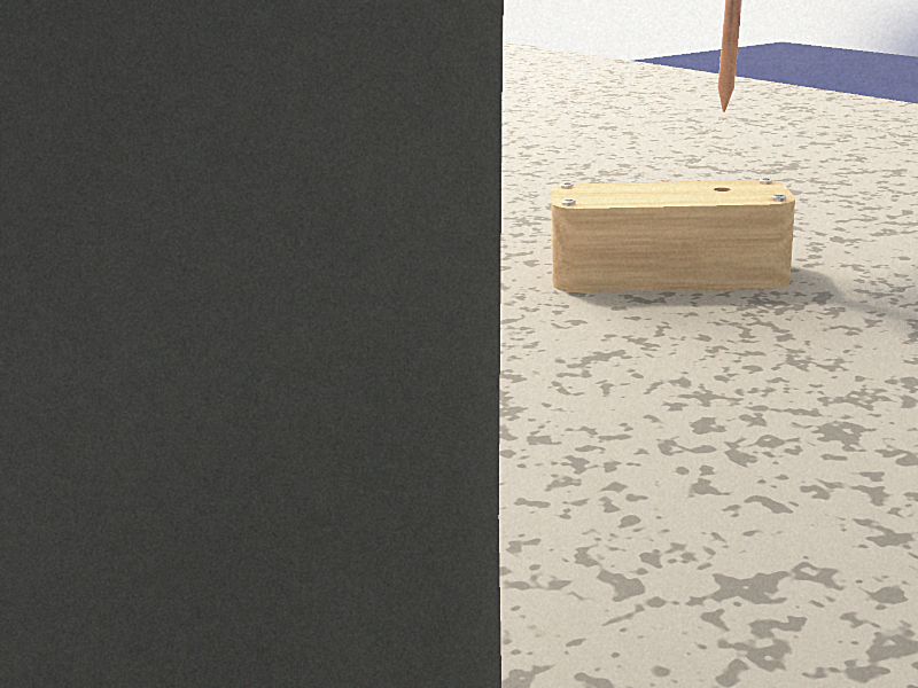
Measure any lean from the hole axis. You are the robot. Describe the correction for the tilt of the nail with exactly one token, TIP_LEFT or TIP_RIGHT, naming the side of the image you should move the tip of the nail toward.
TIP_RIGHT
